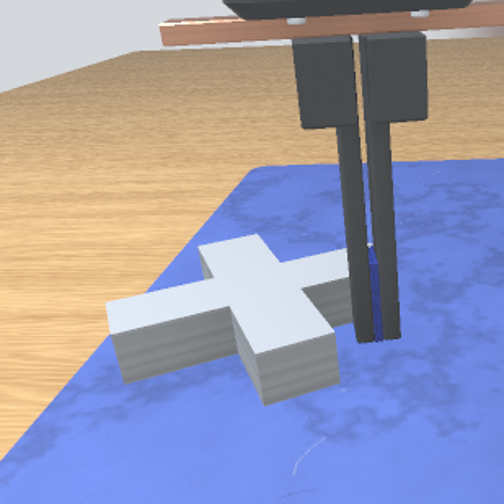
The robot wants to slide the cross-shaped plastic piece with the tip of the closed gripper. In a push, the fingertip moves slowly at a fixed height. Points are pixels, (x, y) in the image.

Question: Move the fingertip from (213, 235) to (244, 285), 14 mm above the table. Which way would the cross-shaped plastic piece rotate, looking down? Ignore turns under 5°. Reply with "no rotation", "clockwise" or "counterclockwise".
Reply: no rotation
